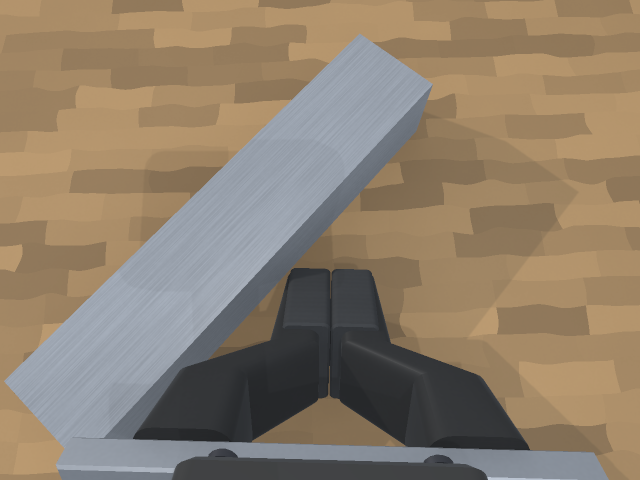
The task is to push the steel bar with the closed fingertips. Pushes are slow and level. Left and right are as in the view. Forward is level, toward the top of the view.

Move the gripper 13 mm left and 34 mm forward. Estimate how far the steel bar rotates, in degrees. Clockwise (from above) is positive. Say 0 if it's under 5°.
-17

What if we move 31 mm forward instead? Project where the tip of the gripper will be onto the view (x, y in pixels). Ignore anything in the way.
(329, 201)

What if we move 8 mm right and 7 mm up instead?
(359, 298)
